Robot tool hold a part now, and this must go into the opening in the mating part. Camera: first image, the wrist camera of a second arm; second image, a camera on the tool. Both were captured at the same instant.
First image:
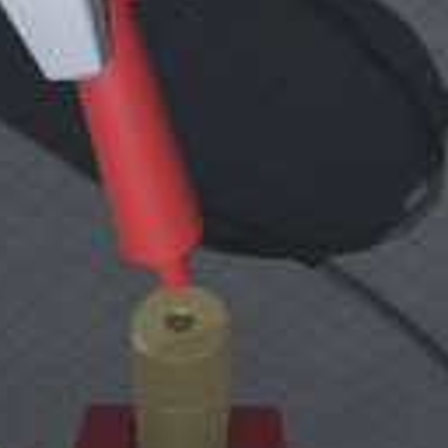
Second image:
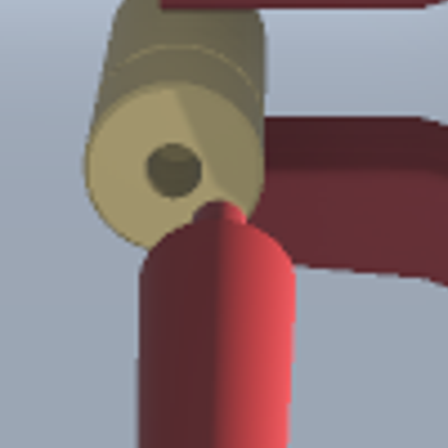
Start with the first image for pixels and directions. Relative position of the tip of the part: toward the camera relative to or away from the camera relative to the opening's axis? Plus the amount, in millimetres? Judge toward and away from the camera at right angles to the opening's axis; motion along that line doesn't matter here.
toward, 3.3 mm

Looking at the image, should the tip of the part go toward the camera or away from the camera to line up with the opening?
away

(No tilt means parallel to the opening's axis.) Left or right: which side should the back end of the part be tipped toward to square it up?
Right

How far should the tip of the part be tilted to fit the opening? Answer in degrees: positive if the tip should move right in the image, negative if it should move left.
-12°

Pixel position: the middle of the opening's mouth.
(179, 319)

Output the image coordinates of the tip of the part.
(176, 281)

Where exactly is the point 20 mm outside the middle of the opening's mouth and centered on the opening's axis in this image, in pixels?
(176, 192)

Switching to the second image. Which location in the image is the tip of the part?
(219, 219)

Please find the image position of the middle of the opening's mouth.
(173, 171)

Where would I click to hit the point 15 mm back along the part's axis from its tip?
(215, 358)

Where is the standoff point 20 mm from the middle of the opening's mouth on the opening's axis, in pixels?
(160, 284)

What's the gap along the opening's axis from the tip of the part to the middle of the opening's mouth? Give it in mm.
9.7 mm

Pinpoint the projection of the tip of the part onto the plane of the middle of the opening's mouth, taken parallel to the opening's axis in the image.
(222, 168)

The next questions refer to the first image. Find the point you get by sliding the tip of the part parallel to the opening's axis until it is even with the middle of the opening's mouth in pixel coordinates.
(178, 341)

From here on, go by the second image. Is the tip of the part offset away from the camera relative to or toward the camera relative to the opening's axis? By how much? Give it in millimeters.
toward, 0.5 mm

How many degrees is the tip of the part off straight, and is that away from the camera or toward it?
12°, toward the camera

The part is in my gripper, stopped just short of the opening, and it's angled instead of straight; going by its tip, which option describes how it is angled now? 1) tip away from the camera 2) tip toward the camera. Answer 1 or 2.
2

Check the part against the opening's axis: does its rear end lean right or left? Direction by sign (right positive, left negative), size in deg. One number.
1
